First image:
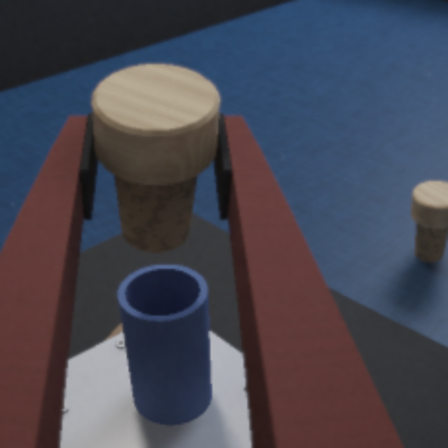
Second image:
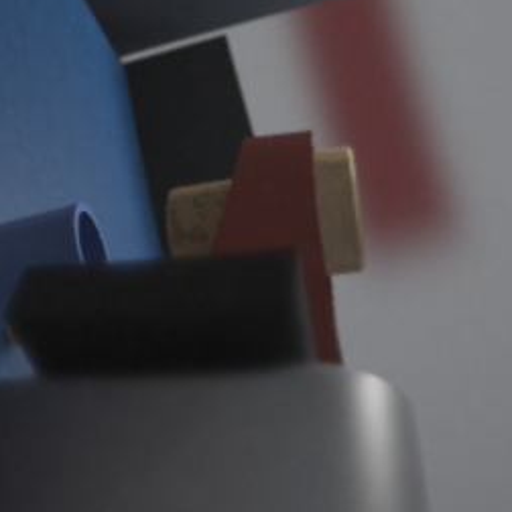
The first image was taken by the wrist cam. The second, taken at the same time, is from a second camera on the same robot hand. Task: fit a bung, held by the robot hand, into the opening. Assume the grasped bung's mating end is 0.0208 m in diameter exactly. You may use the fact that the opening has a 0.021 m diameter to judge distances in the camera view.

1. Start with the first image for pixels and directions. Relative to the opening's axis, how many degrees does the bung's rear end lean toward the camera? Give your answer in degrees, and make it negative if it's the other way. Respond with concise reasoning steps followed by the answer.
Tip at (155, 228)
30 mm back along its center line: (155, 138)
If it were straight, that would be at (146, 127)
The difference has a component of 10.2 px toward the camera
At about 1.8 px/mm, that's 10.2 / 1.8 = 5.7 mm
Its rear end leans asin(5.7 / 30) = 11° that way, so its tip points away from the camera
Answer: 11
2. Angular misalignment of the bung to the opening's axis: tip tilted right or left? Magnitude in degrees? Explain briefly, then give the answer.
Tip at (155, 228)
30 mm back along its center line: (155, 138)
If it were straight, that would be at (146, 127)
The difference has a component of 8.1 px right
At about 4.15 px/mm, that's 8.1 / 4.15 = 2.0 mm
Its rear end leans asin(2.0 / 30) = 4° that way, so its tip points left
Answer: left, 4°
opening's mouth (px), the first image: (162, 291)
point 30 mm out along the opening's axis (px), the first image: (154, 202)
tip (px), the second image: (177, 227)
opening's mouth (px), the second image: (94, 253)
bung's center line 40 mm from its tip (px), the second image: (347, 210)
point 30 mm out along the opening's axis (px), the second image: (214, 222)
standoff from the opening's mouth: 20.9 mm
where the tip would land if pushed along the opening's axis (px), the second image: (94, 248)
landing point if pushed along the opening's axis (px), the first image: (161, 288)
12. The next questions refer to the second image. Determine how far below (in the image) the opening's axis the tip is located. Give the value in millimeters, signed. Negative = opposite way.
-1.1
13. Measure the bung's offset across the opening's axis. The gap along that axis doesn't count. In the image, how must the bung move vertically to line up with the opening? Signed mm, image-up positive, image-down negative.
-1.1 mm
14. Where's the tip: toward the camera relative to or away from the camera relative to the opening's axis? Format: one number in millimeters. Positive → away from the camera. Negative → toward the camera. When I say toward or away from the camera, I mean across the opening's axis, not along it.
1.0
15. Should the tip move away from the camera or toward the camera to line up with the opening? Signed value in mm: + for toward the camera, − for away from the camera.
1.0
